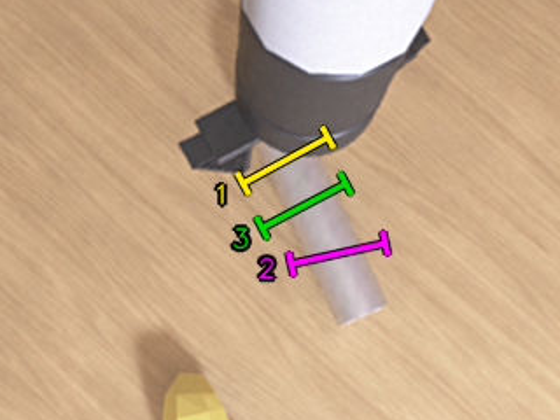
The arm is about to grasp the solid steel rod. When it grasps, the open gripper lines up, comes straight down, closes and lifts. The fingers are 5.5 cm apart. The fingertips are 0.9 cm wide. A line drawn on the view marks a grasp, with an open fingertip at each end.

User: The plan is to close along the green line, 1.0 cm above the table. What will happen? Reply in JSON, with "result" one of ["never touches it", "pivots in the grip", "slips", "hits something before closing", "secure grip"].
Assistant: {"result": "secure grip"}
